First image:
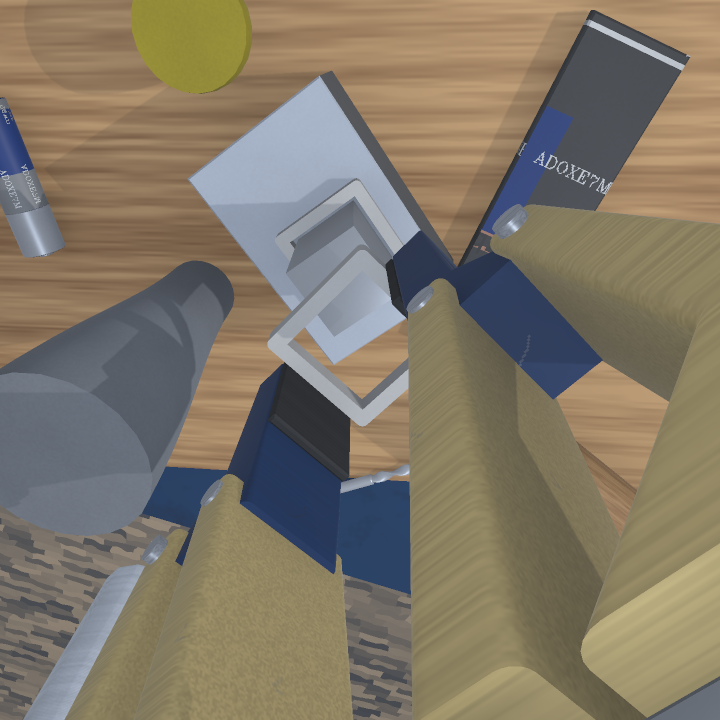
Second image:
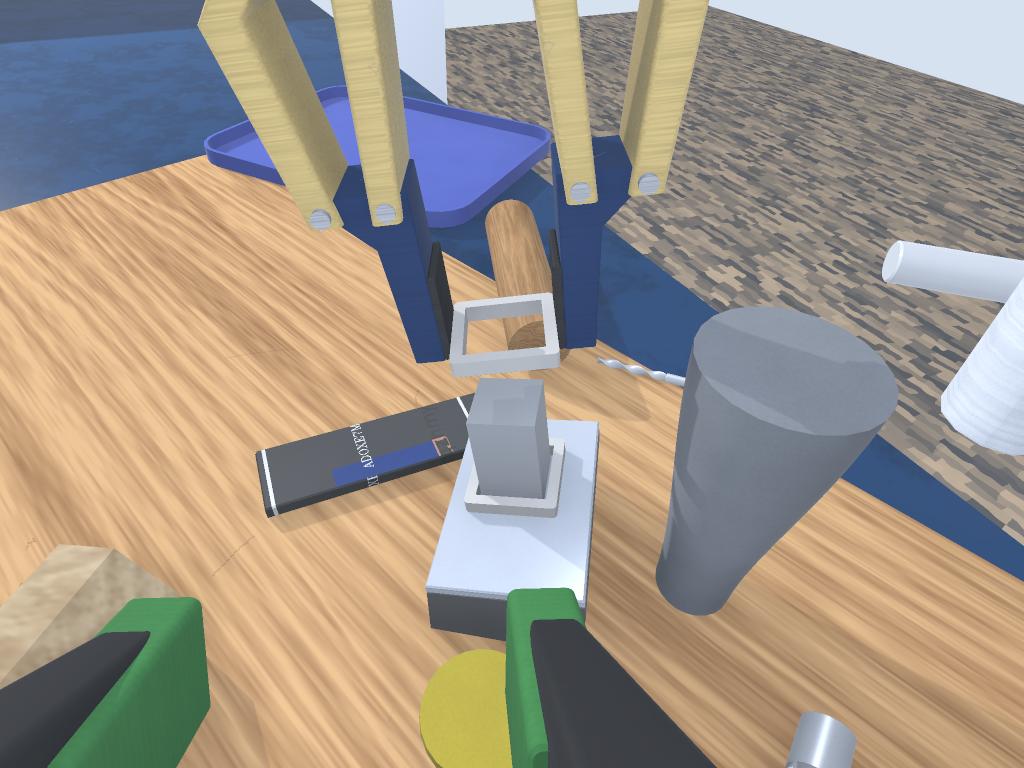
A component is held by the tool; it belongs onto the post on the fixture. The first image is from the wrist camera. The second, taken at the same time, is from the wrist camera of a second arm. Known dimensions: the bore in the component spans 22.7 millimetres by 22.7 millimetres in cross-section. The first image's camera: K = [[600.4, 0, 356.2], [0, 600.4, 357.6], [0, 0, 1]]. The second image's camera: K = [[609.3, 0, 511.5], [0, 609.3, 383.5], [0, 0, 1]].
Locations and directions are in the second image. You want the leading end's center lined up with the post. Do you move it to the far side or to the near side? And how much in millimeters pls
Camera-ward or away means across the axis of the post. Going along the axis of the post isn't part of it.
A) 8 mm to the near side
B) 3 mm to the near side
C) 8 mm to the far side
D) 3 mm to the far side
A
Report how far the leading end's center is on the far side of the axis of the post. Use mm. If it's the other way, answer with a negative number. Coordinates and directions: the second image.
8
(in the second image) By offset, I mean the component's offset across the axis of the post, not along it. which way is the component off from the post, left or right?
right
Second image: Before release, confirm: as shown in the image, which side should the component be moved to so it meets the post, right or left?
Left
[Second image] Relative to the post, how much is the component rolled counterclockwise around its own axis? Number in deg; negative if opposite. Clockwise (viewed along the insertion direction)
10.4
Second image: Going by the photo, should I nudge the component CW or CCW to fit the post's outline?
Nudge it 10.4° CW.
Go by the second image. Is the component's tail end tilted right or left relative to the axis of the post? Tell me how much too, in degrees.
0.5° left
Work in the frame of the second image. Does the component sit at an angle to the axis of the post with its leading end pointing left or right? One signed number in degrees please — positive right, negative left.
0.5
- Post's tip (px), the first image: (343, 283)
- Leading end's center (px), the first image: (361, 334)
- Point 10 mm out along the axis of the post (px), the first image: (343, 296)
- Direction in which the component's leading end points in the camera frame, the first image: [-0.02, -0.40, 0.92]
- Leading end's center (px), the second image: (505, 340)
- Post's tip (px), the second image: (505, 400)
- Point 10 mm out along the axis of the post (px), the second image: (501, 375)
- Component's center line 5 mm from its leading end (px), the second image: (503, 326)
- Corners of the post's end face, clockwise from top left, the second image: (479, 377), (543, 379), (534, 426), (465, 423)
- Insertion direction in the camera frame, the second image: [0.10, 0.75, 0.66]
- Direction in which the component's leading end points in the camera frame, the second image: [0.11, 0.75, 0.65]
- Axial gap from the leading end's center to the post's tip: 16 mm
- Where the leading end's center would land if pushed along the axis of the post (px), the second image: (511, 382)
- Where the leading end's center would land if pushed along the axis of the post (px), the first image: (360, 310)
